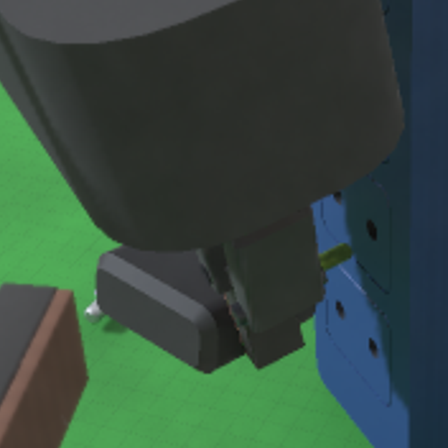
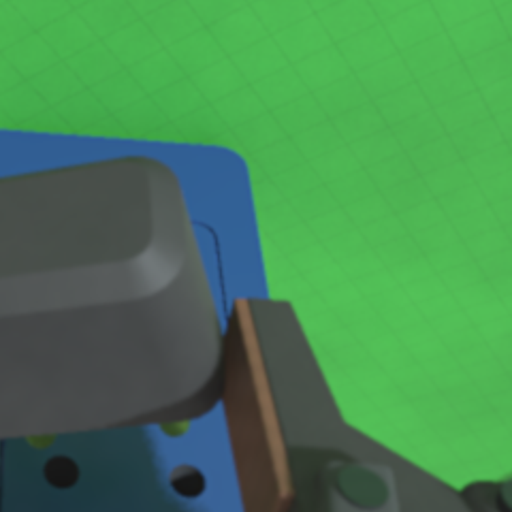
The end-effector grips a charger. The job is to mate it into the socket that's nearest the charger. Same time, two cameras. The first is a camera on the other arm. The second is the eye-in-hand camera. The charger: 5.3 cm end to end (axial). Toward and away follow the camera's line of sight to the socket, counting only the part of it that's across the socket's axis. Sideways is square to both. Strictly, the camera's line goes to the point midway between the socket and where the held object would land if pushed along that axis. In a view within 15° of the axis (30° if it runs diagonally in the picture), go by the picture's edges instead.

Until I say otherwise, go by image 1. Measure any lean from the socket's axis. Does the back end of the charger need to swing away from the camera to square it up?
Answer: Yes
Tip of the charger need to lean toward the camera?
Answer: Yes
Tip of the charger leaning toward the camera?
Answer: No
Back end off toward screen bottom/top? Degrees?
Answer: Toward screen bottom, 6.4°
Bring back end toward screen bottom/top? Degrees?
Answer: Toward screen top, 6.4°
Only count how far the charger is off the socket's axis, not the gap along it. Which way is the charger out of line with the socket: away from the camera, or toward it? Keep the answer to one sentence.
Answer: It is out of line toward the camera.
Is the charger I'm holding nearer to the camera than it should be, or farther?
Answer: It's nearer than it should be.
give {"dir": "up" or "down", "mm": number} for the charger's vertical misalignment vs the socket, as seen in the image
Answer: {"dir": "down", "mm": 3}
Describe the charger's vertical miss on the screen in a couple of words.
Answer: Too far down
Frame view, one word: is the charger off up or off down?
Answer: down
